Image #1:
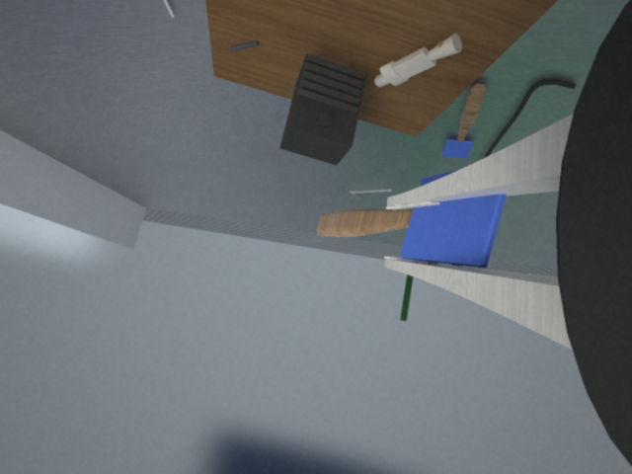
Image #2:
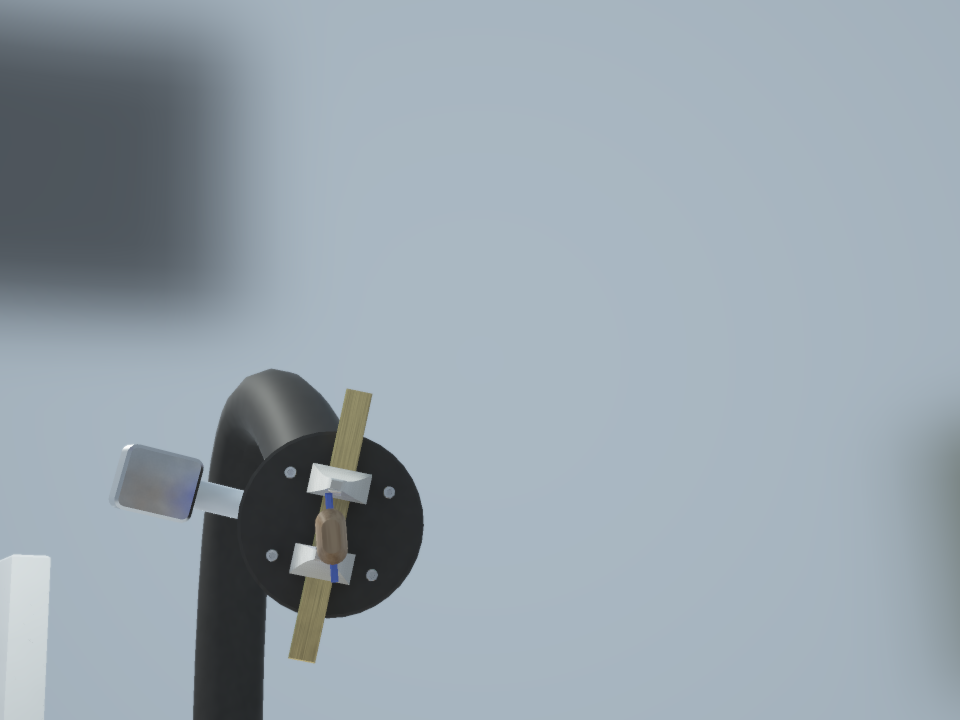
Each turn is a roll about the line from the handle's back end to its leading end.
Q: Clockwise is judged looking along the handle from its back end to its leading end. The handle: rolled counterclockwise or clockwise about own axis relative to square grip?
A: Clockwise
